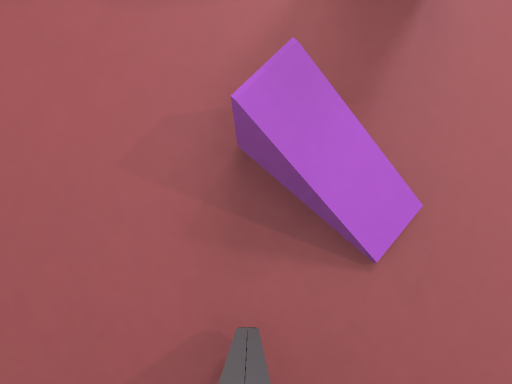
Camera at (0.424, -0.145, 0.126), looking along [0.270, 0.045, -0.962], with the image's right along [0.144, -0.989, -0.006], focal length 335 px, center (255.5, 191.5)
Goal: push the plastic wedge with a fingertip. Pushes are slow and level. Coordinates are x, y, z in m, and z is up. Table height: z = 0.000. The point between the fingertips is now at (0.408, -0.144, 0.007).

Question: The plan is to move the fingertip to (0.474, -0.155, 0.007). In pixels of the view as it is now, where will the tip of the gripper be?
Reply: (303, 155)

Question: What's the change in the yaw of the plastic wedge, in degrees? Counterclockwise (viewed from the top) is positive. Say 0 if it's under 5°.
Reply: 0
